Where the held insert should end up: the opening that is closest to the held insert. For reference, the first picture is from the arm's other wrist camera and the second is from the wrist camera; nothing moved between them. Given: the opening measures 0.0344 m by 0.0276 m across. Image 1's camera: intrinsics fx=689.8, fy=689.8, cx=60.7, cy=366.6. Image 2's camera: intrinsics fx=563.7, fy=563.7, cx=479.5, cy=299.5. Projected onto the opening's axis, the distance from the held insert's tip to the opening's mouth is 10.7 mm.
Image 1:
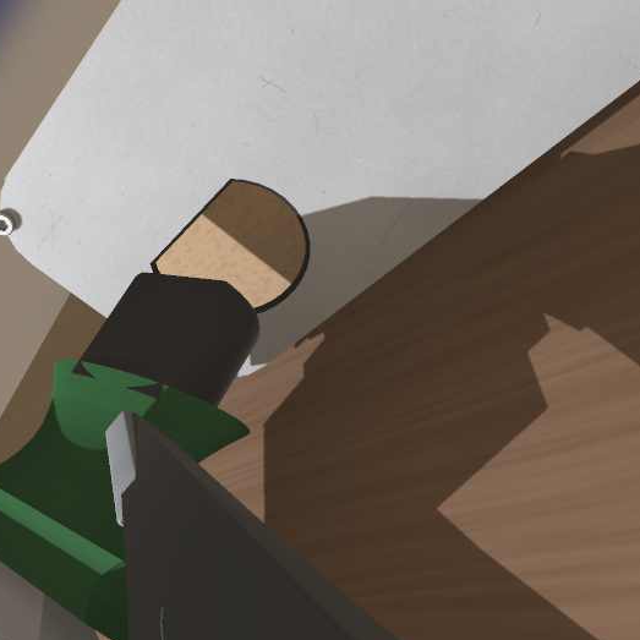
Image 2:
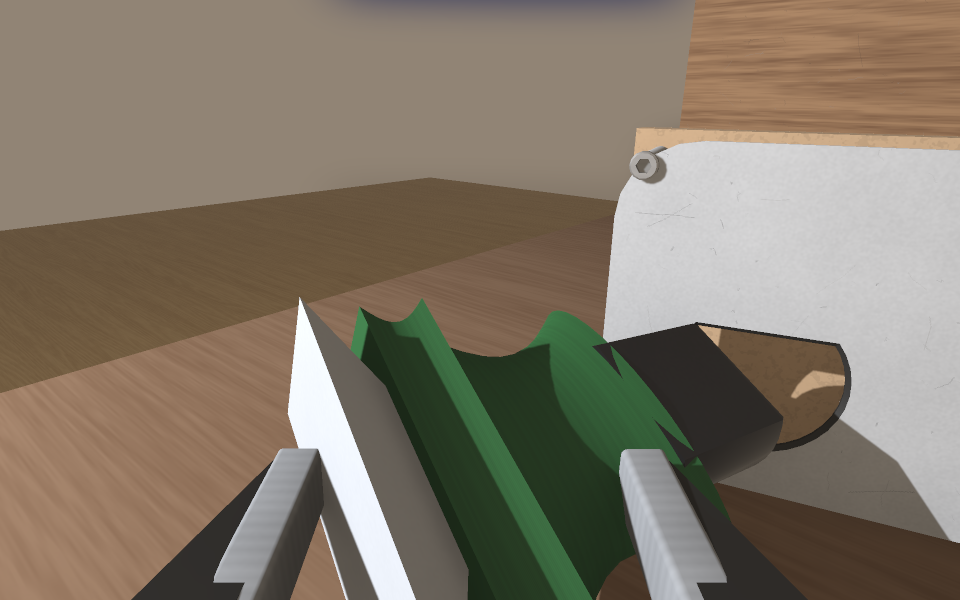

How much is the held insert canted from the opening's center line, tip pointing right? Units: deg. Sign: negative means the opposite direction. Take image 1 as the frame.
19

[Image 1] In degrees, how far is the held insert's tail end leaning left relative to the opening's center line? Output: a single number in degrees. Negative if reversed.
19

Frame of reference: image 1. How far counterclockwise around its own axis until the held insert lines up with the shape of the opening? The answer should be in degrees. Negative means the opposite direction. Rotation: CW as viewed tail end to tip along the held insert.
28

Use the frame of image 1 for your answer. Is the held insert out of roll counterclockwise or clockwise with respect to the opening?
clockwise

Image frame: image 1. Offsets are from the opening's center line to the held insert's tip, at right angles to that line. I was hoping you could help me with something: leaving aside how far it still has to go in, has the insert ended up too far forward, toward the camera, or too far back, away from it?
back

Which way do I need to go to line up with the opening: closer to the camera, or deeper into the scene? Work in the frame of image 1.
Closer to the camera.

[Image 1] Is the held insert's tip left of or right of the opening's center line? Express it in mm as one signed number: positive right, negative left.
-4.0

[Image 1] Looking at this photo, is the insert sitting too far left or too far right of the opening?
It's sitting too far left.

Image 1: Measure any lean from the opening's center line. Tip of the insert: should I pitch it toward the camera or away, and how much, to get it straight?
Away, 29°

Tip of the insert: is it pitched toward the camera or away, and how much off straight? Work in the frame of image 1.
Toward, 29°
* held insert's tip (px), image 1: (199, 300)
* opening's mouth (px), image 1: (226, 253)
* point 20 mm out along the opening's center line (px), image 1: (217, 301)
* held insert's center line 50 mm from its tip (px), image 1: (79, 487)
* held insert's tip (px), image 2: (715, 394)
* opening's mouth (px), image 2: (755, 379)
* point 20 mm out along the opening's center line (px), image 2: (757, 422)
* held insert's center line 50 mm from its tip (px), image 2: (525, 457)
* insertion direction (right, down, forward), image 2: [0.40, -0.30, 0.87]
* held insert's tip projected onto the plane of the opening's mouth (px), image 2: (717, 373)
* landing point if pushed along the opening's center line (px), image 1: (204, 275)
